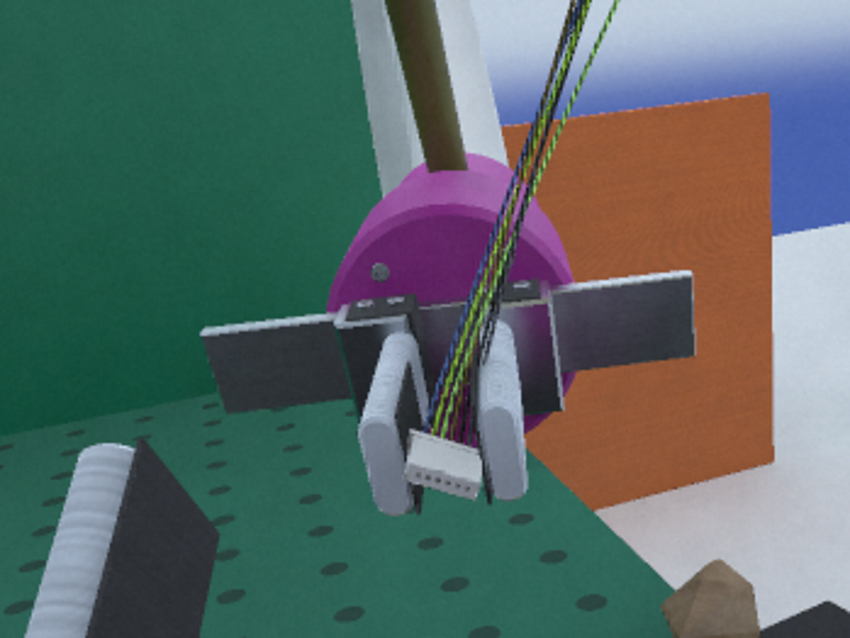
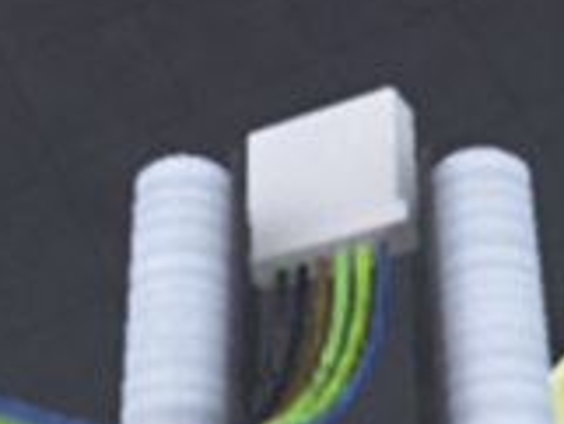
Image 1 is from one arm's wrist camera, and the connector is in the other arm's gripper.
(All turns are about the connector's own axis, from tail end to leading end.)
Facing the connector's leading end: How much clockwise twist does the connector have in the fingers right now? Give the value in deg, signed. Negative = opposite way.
26.6

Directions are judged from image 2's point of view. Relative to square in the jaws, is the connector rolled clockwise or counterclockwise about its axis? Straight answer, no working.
counterclockwise
